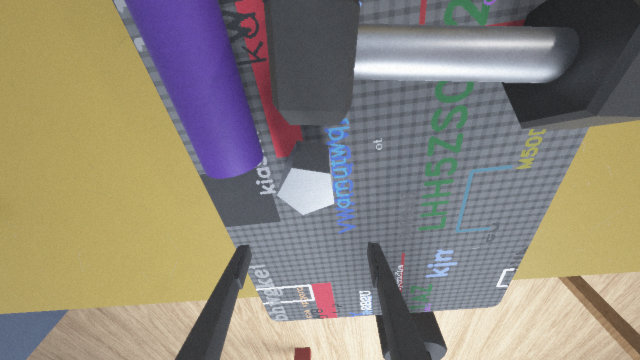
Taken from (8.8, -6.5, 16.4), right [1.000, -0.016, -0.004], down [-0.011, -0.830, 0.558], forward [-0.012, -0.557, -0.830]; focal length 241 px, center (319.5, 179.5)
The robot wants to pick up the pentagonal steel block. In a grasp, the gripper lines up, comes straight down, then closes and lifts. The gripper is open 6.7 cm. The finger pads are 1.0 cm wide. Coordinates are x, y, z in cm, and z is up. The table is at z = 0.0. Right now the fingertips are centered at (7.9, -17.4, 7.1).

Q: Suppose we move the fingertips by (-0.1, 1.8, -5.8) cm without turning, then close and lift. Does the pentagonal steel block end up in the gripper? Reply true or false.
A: true

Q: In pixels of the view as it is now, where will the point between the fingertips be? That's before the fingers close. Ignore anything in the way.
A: (310, 170)

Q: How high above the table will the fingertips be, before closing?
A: 1.3 cm
